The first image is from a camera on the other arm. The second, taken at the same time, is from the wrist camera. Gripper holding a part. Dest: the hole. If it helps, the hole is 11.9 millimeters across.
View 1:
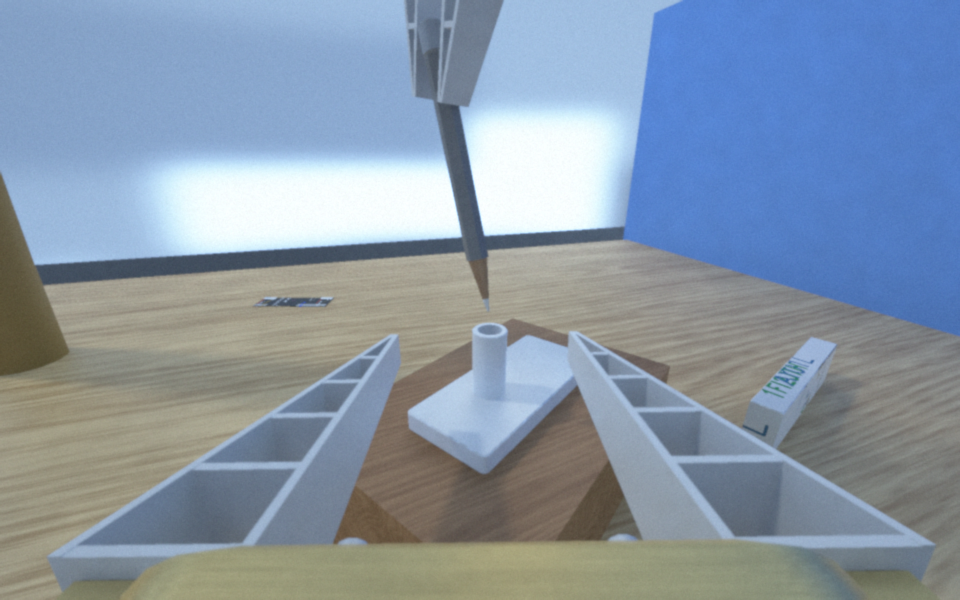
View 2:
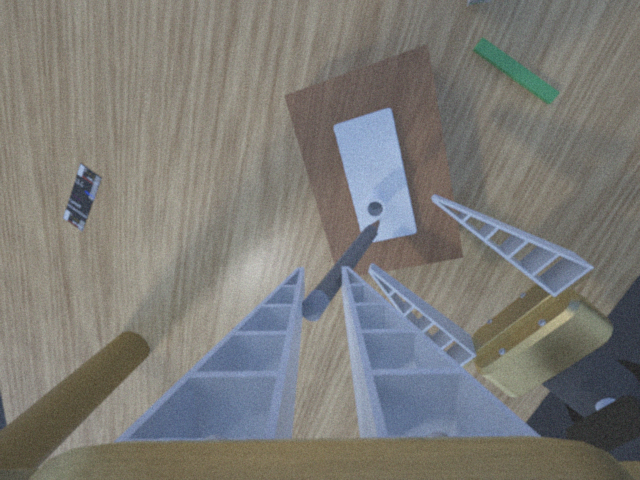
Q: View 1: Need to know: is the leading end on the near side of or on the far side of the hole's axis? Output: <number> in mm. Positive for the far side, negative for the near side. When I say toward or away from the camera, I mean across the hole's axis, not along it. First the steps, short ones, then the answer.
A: View 1: leading end at (488, 311), hole at (489, 329)
View 2: leading end at (380, 219), hole at (375, 208)
Let g be the gap along the axis, d the offset away from view 1's camera, and s the offset to the right in view 1
s ≈ -0.9 mm
In view 1 it looks 8.3 mm out along the axis: 0.91 g + 0.42 d = 8.3
In view 2 it looks 4.6 mm across the axis (right is positive): -0.83 d + 0.56 s = 4.6
Solving: g = 12.0 mm, d = -6.1 mm
Final answer: -6.1

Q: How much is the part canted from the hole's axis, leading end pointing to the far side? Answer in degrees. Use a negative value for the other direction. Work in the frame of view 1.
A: -8

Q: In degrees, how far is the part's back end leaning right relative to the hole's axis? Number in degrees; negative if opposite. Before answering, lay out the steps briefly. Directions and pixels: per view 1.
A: Leading end at (488, 311)
50 mm back along its center line: (465, 199)
If it were straight, that would be at (489, 197)
The difference has a component of 24.7 px left
At about 2.4 px/mm, that's 24.7 / 2.4 = 10.3 mm
Its back end leans asin(10.3 / 50) = 12° that way, so its leading end points right
Final answer: -12
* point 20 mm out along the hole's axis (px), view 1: (490, 290)
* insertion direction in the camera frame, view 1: [0.00, 0.94, 0.35]
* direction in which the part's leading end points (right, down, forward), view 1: [0.20, 0.96, 0.20]
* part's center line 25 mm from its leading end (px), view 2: (370, 231)
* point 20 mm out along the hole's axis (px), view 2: (374, 216)
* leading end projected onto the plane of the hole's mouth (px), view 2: (380, 214)
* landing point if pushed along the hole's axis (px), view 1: (487, 335)
